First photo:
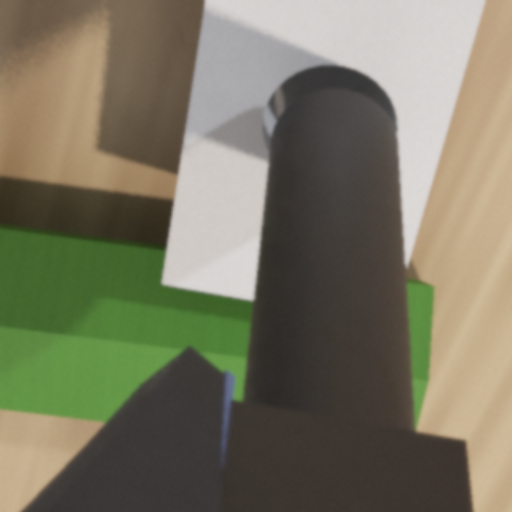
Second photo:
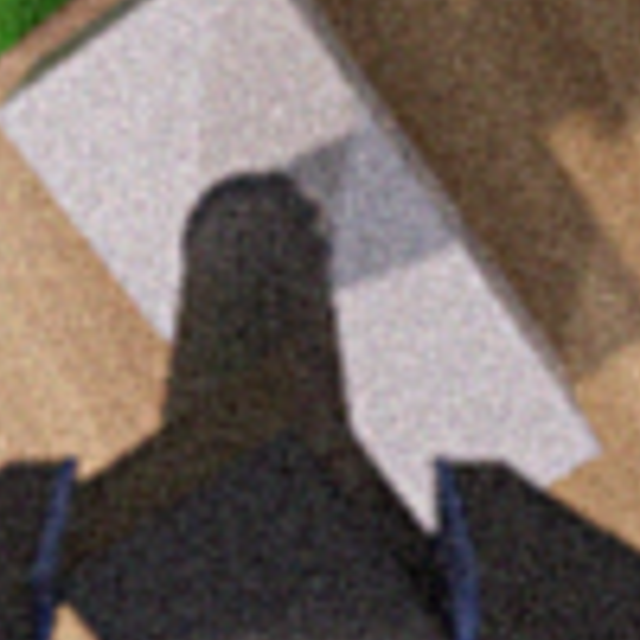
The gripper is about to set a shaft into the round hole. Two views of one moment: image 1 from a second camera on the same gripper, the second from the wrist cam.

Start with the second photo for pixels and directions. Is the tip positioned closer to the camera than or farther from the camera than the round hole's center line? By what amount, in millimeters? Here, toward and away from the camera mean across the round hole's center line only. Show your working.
The second photo: tip at x=256, y=267, round hole at x=258, y=246
The first photo: tip at x=334, y=148, round hole at x=330, y=128
Let g be the gap along the axis, d the offset away from the second photo's camera, and s the offset to the right in the second photo
s ≈ -0.2 mm
In the second photo it looks 2.5 mm out along the axis: 0.27 g + 0.96 d = 2.5
In the first photo it looks 2.7 mm out along the axis: 0.45 g - 0.61 d - 0.66 s = 2.7
Solving: g = 6.7 mm, d = 0.7 mm
Answer: 0.7 mm farther
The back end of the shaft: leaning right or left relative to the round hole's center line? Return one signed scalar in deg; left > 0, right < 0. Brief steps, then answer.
Tip at x=256, y=267
50 mm back along its center line: x=256, y=418
If it were straight, that would be at x=252, y=418
The difference has a component of 3.4 px right
At about 10.8 px/mm, that's 3.4 / 10.8 = 0.3 mm
Its back end leans asin(0.3 / 50) = 0° that way
Answer: 0
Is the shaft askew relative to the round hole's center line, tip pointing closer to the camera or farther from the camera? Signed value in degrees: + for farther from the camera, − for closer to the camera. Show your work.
If it were straight, the shaft would be seen about 16° from end-on
It's seen about 16° from end-on
Its back end leans 16 - 16 = 0°
Answer: 0
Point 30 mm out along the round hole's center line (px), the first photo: x=327, y=240
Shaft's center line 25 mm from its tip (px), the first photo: x=332, y=244
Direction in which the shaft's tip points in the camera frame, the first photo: [0.02, -0.62, 0.78]
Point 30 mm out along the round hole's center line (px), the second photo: x=256, y=322
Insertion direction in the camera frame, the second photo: [0.01, -0.34, 0.94]
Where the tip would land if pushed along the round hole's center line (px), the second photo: x=256, y=252
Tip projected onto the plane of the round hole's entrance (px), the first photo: x=334, y=126
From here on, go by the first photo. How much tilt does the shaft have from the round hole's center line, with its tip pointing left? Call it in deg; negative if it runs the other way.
0
